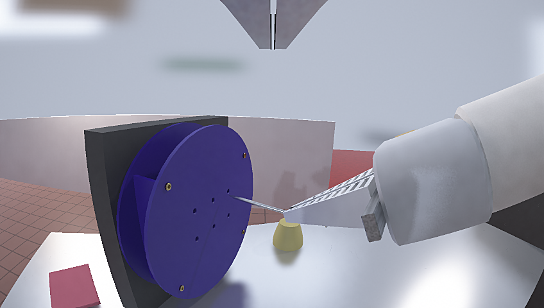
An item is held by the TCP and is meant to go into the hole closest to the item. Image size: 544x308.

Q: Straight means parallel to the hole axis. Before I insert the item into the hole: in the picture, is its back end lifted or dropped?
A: Dropped
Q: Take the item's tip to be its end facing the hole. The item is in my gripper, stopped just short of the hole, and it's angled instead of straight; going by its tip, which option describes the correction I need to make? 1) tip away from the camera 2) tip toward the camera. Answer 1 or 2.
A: 1
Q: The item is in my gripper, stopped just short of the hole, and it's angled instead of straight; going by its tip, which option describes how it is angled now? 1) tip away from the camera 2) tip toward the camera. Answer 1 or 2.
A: 2
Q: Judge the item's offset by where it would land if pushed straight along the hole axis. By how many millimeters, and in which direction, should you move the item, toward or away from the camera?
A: 6.5 mm away from the camera
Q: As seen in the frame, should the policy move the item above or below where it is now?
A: Above
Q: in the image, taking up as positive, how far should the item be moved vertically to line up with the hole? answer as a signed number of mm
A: +3.1 mm
